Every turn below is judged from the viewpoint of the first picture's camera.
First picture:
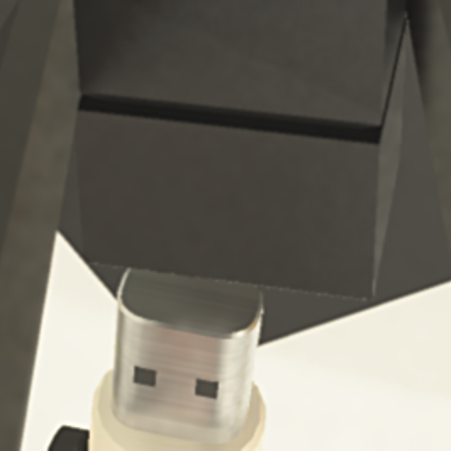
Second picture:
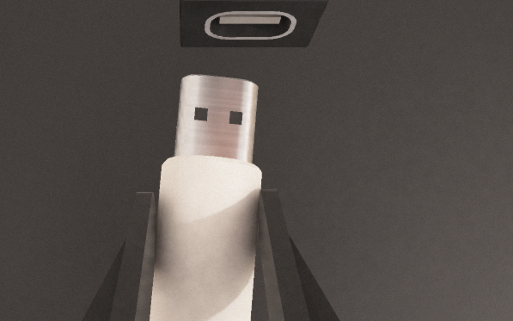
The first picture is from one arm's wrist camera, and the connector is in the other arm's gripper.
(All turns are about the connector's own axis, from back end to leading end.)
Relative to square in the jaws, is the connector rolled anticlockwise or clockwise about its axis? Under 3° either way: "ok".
anticlockwise
